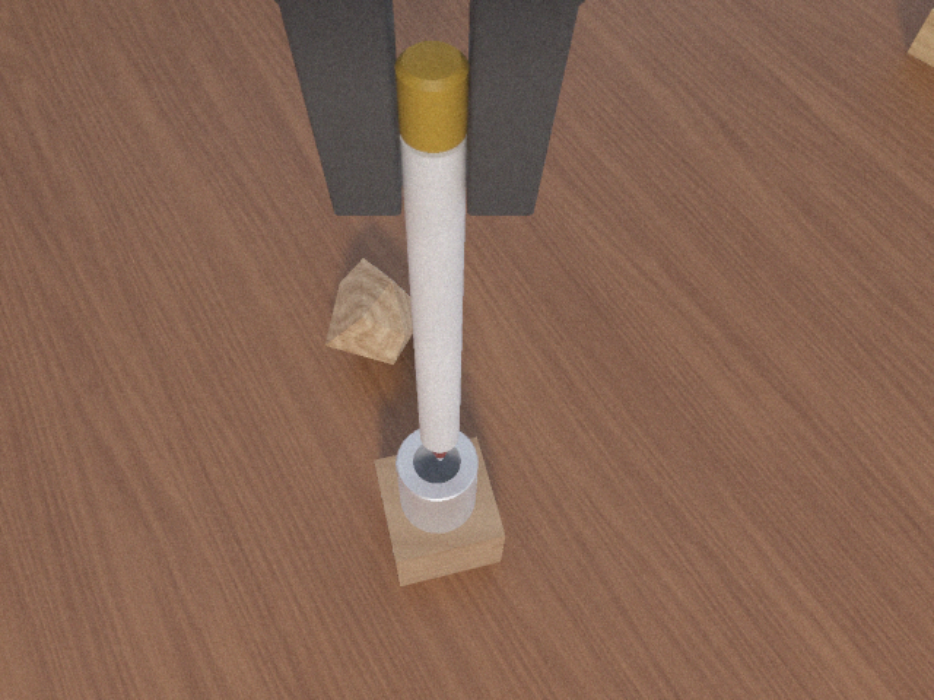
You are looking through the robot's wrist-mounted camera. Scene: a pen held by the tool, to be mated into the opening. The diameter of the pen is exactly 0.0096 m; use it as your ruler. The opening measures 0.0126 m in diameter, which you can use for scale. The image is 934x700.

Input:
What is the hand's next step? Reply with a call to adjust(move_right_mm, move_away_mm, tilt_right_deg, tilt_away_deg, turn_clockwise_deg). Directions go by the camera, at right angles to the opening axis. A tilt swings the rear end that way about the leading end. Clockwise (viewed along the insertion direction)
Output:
adjust(-0.8, -0.1, 0, 0, 0)
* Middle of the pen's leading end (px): (440, 459)
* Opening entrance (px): (437, 461)
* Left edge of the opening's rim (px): (413, 461)
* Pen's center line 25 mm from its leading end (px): (439, 416)
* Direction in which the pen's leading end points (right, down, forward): [-0.02, 0.52, 0.85]
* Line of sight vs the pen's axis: 24°
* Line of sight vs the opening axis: 24°
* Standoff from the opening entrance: 1 mm
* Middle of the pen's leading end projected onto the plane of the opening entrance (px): (440, 460)
